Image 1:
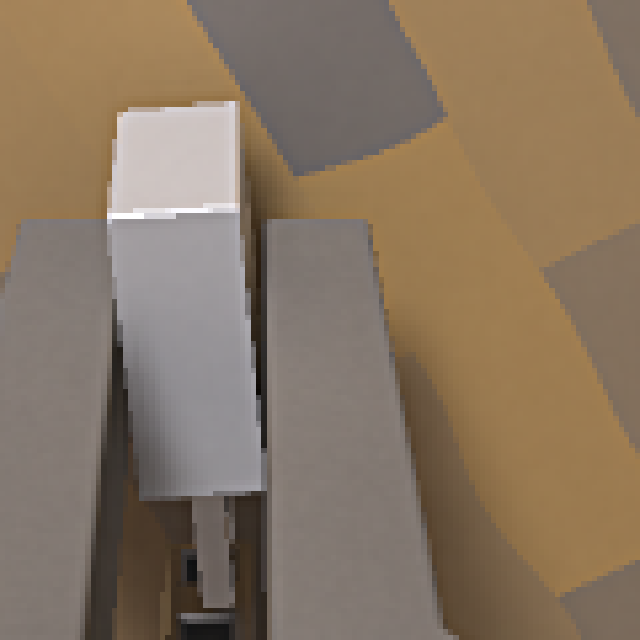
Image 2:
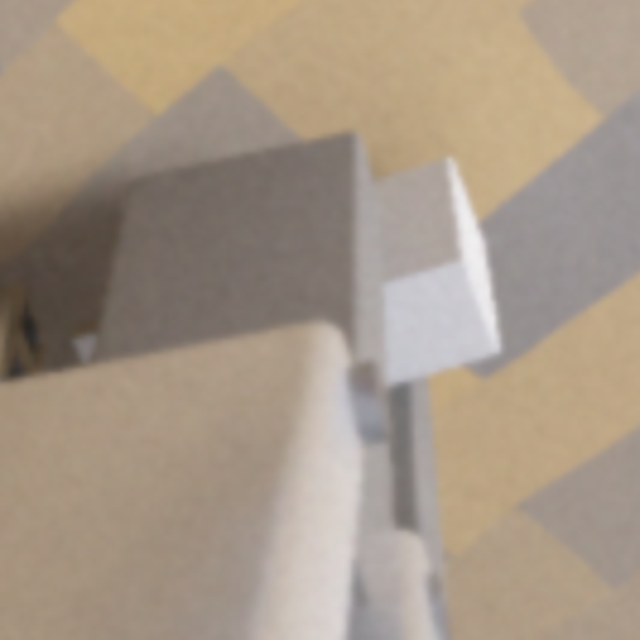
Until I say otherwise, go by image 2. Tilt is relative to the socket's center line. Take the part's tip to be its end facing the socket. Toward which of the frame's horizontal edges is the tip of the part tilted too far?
Toward the bottom edge
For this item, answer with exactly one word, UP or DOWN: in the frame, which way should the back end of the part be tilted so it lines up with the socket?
DOWN
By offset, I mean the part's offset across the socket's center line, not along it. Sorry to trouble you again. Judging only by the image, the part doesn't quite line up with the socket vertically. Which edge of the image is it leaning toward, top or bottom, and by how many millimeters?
Bottom, 1.7 mm
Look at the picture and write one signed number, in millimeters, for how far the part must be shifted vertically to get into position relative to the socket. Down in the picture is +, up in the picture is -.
-1.7 mm
